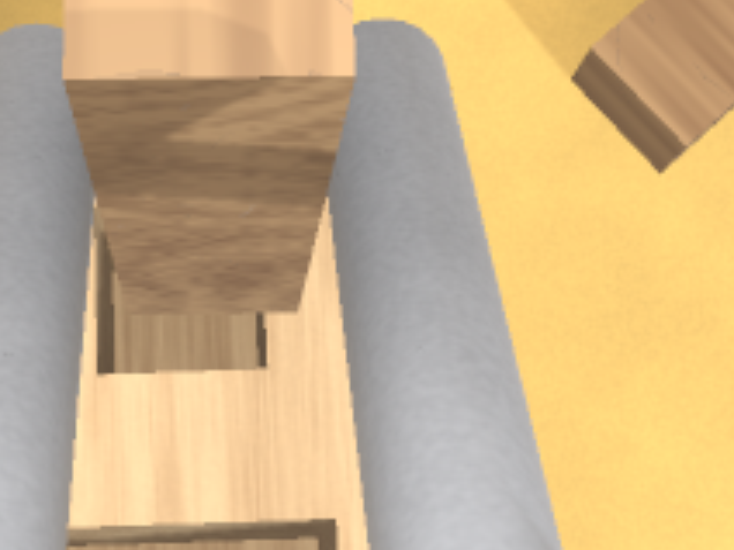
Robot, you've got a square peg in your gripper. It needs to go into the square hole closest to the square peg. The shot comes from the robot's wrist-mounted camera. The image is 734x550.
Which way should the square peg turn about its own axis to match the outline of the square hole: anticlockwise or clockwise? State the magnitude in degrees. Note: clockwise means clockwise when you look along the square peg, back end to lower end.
anticlockwise, 1.4°

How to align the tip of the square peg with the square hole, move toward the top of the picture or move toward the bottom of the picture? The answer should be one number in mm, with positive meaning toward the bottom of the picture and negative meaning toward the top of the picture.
+3.1

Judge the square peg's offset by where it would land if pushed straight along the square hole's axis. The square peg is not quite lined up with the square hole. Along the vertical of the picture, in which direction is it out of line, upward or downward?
Upward
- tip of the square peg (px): (211, 229)
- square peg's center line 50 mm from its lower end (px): (209, 123)
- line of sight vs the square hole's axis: 8.8°
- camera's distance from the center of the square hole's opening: 24.9 cm
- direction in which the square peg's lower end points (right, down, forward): [0.03, 0.35, 0.94]
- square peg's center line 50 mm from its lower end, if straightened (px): (209, 123)
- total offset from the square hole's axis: 4.9 mm
